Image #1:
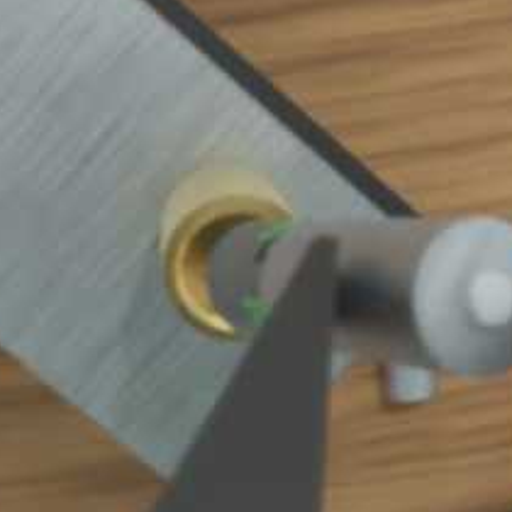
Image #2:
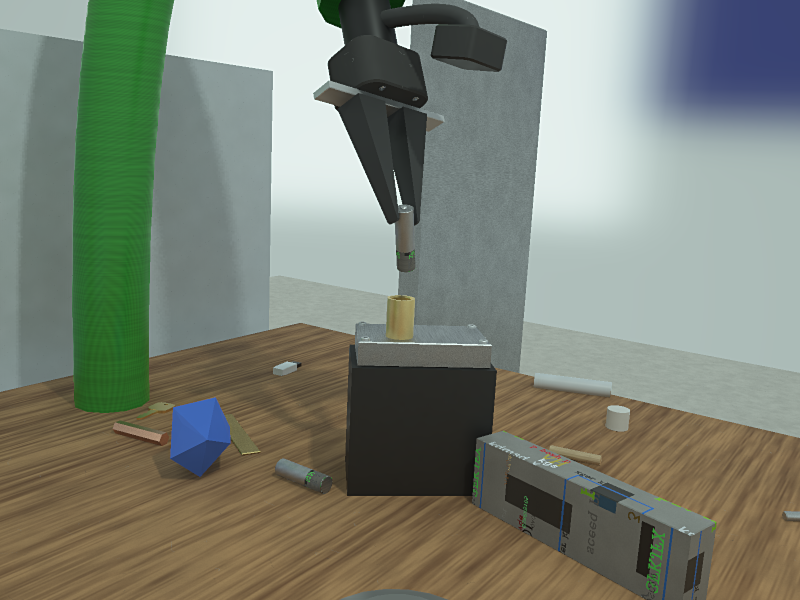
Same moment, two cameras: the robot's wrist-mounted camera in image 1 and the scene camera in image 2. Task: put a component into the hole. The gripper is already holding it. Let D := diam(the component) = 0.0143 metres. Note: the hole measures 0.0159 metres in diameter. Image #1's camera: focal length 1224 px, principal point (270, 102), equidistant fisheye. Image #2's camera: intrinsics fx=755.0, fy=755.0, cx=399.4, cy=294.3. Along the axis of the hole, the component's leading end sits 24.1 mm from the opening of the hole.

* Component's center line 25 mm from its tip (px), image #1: (353, 287)
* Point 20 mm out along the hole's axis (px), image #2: (402, 272)
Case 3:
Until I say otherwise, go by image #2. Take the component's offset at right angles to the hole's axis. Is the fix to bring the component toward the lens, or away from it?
Away from the lens, 3.4 mm.
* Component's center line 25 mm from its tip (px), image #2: (405, 238)
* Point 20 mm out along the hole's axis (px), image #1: (249, 303)
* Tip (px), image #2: (406, 268)
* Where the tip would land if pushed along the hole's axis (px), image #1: (243, 240)
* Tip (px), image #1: (259, 278)
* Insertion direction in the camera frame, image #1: [-0.10, -0.09, 0.99]
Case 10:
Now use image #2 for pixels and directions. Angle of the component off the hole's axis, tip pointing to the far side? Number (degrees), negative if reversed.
20
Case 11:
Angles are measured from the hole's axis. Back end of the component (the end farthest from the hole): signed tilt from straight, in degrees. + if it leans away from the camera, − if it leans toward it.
-20°
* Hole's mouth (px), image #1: (238, 269)
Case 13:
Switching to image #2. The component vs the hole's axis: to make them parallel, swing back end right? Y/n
Yes
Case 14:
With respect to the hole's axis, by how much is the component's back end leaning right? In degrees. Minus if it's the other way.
-5
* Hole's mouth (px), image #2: (401, 297)
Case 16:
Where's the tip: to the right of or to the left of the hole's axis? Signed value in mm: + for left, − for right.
-2.6
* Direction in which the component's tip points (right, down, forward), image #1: [-0.40, 0.09, 0.91]
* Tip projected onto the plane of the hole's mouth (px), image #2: (404, 298)
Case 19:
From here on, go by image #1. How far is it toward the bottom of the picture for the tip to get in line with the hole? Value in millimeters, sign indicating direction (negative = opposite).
4.2
